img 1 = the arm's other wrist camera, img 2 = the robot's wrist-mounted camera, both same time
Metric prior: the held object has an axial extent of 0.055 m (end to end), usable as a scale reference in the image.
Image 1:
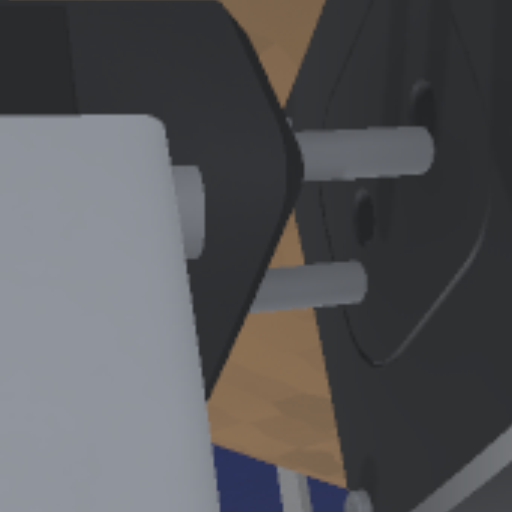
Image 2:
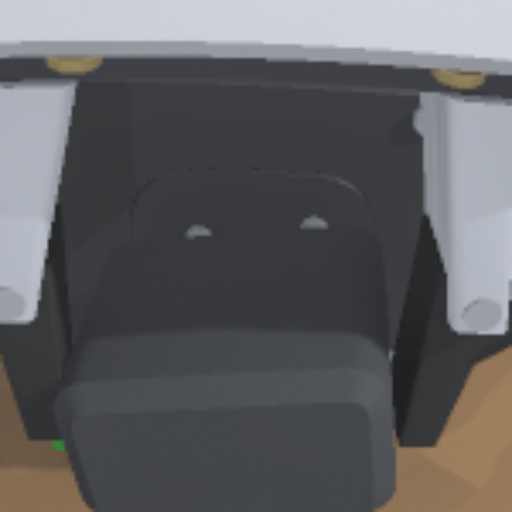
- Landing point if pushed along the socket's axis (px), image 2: (256, 227)
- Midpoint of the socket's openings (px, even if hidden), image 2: (250, 253)
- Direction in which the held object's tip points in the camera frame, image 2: [0.13, -0.66, 0.74]

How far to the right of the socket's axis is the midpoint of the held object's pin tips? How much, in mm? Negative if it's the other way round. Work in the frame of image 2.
1
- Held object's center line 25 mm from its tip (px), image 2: (244, 319)

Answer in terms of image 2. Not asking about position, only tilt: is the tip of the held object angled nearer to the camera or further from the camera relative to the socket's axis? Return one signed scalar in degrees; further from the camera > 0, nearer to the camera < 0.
4.3

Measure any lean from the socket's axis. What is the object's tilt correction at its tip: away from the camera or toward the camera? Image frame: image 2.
The tip needs 4.3° toward the camera.
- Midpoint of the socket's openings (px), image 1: (391, 169)
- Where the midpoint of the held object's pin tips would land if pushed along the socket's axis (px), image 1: (401, 218)
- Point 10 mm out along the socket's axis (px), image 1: (297, 174)

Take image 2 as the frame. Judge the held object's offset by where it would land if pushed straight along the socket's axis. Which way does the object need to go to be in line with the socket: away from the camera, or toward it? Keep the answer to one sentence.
It needs to go away from the camera.

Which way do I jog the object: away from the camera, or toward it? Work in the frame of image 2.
away

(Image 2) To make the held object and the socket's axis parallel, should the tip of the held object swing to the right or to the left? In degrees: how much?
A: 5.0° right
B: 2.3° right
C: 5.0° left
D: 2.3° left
C

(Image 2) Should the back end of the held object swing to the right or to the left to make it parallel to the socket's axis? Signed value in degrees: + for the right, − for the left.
5.0

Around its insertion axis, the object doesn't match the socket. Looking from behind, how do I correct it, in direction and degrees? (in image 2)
Clockwise by 11.2°

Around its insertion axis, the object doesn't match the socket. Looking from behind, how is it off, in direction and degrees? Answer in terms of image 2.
Counter-clockwise by 11.2°
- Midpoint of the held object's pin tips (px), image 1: (391, 219)

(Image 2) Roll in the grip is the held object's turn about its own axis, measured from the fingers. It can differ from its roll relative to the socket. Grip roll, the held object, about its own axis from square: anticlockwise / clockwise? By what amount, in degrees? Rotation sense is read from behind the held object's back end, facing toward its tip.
10.9° anticlockwise
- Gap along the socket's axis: 1 mm
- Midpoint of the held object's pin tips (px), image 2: (256, 231)

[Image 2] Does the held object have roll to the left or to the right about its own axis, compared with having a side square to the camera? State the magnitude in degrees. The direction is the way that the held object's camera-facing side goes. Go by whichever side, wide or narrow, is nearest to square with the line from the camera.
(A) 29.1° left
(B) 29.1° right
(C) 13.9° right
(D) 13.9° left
D
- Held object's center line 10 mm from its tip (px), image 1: (300, 226)
